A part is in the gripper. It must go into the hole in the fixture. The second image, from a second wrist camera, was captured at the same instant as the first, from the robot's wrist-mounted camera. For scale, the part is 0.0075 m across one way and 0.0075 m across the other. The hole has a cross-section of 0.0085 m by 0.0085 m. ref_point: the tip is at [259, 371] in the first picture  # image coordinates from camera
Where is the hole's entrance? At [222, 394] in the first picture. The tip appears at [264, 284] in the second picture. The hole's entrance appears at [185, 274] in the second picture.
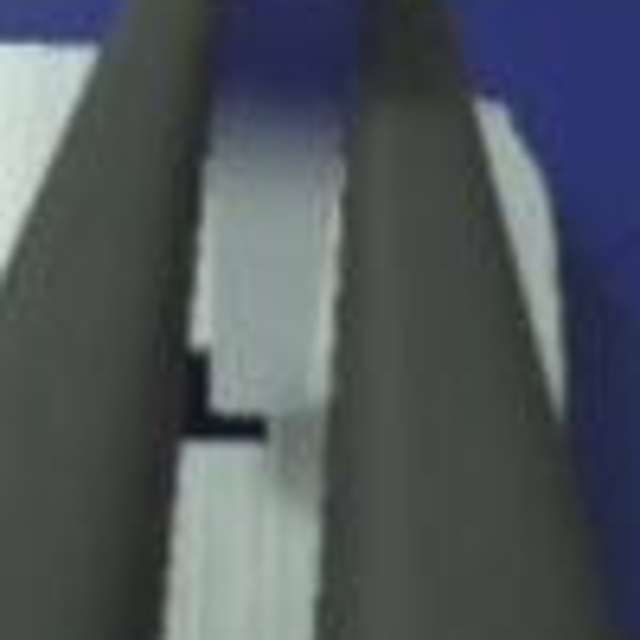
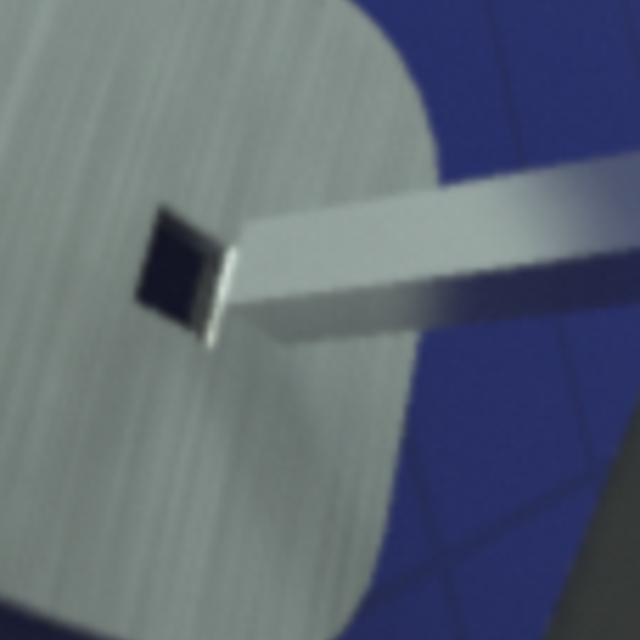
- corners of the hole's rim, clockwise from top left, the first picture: [174, 346], [272, 349], [270, 442], [170, 438]
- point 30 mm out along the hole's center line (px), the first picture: [224, 260]
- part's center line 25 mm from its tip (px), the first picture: [268, 255]
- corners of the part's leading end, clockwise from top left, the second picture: [245, 222], [305, 265], [283, 345], [221, 304]
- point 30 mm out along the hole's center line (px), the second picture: [459, 232]
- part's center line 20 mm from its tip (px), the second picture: [450, 257]
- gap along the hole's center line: 6.7 mm
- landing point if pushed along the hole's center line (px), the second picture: [210, 291]
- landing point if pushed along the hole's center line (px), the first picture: [257, 397]
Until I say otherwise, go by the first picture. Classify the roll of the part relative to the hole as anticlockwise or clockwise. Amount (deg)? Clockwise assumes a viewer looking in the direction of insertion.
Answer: clockwise, 3°
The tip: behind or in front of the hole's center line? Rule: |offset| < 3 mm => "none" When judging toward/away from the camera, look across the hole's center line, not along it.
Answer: none
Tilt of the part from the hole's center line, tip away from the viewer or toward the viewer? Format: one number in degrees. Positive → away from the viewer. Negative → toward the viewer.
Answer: 0
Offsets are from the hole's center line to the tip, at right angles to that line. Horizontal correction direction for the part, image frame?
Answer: left
